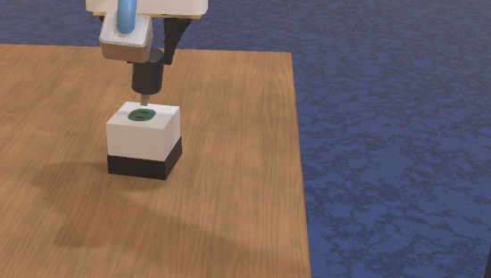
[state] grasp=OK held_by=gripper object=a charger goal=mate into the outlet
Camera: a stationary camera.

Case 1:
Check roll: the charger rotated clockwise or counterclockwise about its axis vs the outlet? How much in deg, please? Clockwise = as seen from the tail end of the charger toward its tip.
Hard to tell from this view: probably between 1.0° clockwise and 30.0° counterclockwise. I'd look again from closer, or from another side.
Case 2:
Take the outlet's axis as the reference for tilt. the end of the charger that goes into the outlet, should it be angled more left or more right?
right
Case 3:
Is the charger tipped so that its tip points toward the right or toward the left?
Its tip points toward the left.
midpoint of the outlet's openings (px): [141, 114]
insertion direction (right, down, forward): [-0.01, 0.90, 0.43]
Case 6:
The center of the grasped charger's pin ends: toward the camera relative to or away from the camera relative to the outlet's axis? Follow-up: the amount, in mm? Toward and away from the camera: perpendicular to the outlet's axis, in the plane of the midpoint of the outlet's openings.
Hard to tell from this view: probably between 3 mm toward and 8 mm away. I'd look again from closer, or from another side.
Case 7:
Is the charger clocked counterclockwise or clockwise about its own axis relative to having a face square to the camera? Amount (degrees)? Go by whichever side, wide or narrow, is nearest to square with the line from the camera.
Can't tell exactly from this view: probably between 29.0° clockwise and 2.0° counterclockwise. I'd look again from closer, or from another side.
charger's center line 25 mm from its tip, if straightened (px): [143, 77]
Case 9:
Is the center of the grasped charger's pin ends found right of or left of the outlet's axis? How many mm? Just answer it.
right, 3 mm
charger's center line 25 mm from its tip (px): [147, 78]
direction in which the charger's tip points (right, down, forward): [-0.15, 0.85, 0.51]
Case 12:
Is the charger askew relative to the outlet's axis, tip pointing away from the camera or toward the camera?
away
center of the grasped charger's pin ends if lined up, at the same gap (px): [141, 102]
